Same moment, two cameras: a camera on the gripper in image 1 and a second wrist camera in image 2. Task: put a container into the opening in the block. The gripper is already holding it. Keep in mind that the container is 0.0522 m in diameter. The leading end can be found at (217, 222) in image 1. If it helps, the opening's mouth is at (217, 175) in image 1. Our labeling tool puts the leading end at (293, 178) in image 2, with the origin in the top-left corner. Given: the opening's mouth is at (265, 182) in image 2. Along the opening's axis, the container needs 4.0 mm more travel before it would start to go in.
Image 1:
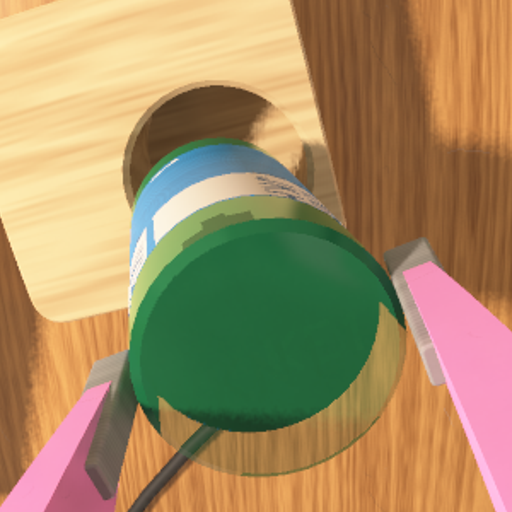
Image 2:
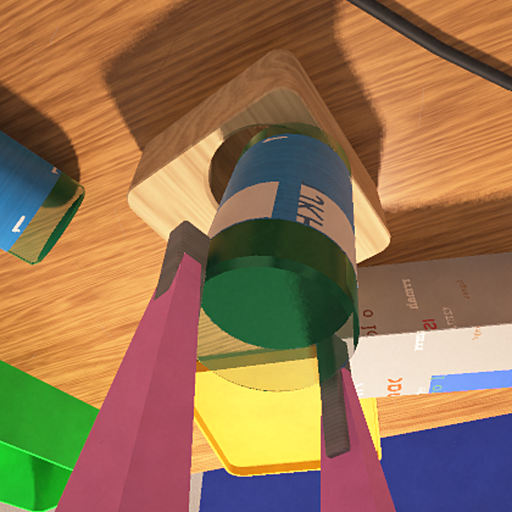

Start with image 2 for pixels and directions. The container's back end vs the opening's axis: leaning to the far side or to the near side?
Near side
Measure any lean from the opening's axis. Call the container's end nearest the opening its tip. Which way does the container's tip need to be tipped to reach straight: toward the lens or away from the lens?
Toward the lens, by 6.8°.
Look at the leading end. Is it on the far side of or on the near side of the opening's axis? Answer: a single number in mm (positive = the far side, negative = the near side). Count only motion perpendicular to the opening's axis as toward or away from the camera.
-4.3
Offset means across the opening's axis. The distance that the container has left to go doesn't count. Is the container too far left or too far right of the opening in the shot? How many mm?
Right, 12.9 mm
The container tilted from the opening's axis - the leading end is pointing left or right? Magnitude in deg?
Right, 6.2°
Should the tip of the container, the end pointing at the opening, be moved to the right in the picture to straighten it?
No
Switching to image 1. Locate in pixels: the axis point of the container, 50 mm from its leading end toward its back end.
(237, 272)
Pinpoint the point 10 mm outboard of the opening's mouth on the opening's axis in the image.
(216, 184)
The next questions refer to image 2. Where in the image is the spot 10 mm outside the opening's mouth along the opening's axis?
(265, 194)
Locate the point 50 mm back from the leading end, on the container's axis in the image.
(283, 236)
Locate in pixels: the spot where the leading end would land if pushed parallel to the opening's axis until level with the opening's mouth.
(293, 173)
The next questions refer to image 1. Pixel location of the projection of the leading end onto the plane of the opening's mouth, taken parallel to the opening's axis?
(218, 218)
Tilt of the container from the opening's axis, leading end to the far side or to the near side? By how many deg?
Far side, 5.2°
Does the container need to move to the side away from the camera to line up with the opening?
No
